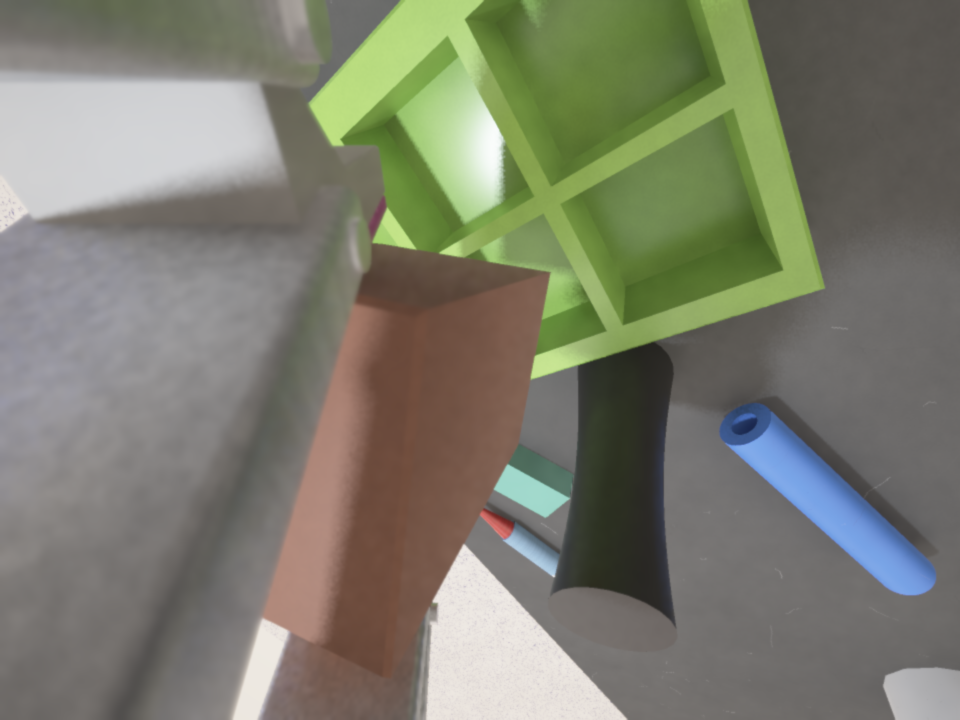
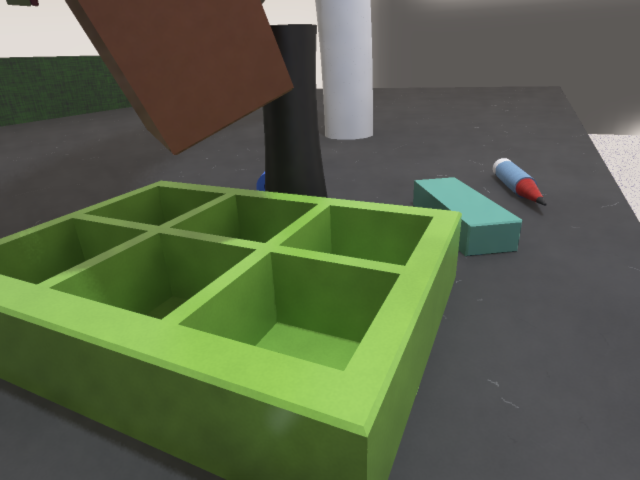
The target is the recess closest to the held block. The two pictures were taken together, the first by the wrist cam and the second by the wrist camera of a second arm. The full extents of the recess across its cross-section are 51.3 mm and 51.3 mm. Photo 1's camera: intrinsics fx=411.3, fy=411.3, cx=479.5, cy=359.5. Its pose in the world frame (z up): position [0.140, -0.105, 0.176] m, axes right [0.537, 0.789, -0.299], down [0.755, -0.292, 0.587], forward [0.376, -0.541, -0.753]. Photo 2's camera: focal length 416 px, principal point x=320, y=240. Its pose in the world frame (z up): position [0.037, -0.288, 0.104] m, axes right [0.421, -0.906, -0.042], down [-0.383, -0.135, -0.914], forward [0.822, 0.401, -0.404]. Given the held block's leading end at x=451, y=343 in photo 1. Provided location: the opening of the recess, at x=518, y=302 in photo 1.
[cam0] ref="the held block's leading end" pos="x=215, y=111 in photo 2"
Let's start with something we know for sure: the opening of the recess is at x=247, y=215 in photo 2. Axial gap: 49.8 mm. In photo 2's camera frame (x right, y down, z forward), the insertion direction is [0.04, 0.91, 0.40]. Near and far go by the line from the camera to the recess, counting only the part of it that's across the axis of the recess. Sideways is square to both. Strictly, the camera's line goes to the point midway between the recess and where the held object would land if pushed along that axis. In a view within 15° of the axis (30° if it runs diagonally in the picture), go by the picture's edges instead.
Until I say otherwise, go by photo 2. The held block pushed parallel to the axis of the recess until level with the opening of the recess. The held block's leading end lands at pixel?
x=231, y=226
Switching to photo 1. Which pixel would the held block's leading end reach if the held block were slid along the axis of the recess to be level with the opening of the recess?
x=496, y=271
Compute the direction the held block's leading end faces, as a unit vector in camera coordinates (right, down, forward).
[0.32, -0.25, 0.91]
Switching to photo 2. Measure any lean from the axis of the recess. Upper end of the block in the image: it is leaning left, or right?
left
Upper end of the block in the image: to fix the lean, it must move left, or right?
right
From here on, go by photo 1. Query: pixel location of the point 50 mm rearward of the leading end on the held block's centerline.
x=345, y=401
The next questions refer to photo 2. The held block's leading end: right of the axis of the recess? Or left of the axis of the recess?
left
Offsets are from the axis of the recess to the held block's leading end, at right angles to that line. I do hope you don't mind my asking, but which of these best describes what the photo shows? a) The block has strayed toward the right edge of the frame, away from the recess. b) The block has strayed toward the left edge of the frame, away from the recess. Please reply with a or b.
b
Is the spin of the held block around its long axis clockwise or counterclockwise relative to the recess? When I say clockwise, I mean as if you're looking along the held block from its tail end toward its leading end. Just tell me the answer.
clockwise
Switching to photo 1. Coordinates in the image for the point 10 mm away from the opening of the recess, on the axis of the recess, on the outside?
x=512, y=314
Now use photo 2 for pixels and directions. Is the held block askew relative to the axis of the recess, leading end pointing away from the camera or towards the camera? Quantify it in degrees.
away, 9.8°
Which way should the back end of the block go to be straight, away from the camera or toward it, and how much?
Away from the camera, 9.8 degrees.
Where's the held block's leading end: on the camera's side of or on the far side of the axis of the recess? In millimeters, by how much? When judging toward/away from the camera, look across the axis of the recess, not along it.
camera's side, 12.4 mm
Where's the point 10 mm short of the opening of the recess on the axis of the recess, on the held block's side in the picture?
x=245, y=195
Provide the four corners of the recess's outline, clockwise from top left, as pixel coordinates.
x=169, y=227, x=235, y=194, x=318, y=203, x=265, y=243
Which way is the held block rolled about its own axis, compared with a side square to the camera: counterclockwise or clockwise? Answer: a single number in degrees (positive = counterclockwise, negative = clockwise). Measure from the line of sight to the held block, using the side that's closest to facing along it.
12.2
